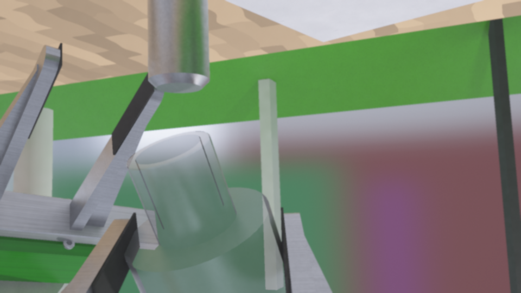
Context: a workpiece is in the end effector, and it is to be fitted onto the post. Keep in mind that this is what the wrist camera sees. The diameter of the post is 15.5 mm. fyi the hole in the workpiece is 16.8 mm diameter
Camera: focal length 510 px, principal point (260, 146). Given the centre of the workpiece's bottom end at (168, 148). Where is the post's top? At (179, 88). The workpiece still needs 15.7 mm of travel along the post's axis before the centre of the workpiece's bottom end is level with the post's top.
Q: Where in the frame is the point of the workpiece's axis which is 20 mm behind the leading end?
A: (194, 218)
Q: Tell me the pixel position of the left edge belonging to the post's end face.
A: (156, 88)
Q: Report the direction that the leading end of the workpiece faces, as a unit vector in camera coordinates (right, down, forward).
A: [-0.28, -0.90, -0.34]
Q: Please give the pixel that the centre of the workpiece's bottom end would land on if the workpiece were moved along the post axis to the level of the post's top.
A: (167, 86)
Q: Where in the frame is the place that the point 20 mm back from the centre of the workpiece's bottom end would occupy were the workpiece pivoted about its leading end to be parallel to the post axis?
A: (169, 231)
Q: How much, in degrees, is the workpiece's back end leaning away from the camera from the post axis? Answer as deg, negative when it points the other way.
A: 24
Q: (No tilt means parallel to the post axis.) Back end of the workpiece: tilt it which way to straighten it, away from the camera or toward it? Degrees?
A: Toward the camera, 24°
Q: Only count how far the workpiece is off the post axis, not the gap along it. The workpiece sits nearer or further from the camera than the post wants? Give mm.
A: Nearer, 2.2 mm.
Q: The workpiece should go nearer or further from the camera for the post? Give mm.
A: Further, 2.2 mm.
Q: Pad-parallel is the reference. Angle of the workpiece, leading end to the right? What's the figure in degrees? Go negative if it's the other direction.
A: -14
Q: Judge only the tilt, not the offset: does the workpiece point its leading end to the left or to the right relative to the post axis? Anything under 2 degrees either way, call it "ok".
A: Left
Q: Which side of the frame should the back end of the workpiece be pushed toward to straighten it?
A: Left
